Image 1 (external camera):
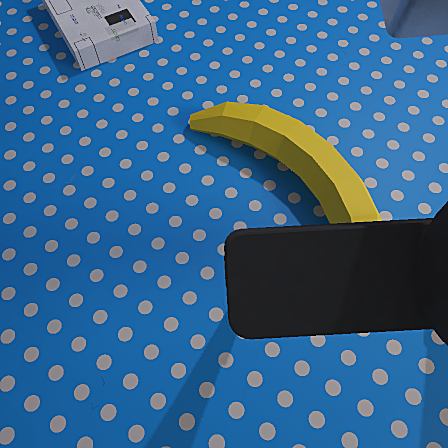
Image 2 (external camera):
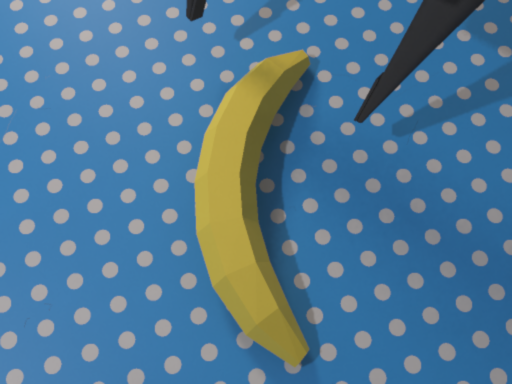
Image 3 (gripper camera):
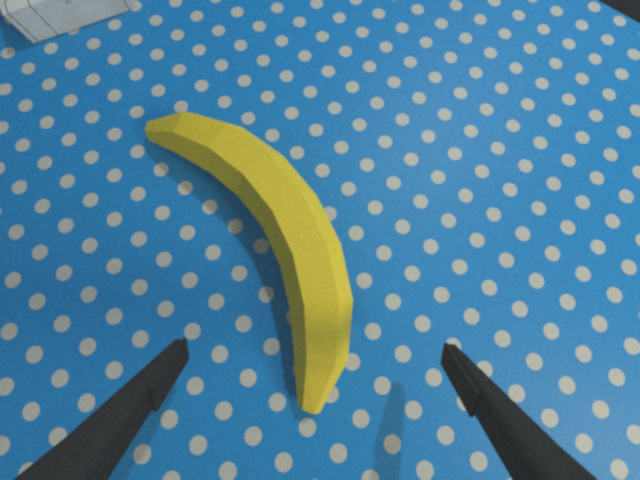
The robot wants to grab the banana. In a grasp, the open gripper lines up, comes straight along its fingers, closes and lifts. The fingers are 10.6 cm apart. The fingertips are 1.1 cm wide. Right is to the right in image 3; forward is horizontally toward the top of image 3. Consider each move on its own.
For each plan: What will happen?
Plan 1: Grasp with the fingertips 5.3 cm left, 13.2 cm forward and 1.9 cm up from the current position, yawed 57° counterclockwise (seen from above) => The fingers miss it, and close on air.
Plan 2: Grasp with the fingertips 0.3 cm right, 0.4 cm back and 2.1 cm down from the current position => It's held firmly, and lifts cleanly.
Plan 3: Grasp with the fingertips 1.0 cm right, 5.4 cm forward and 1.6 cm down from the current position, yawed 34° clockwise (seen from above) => A finger hits the banana on the way in.
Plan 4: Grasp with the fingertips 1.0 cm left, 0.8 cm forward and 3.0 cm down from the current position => A finger hits the table on the way in.
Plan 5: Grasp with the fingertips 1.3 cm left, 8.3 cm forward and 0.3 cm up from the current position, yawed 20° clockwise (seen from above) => The fingers miss it, and close on air.
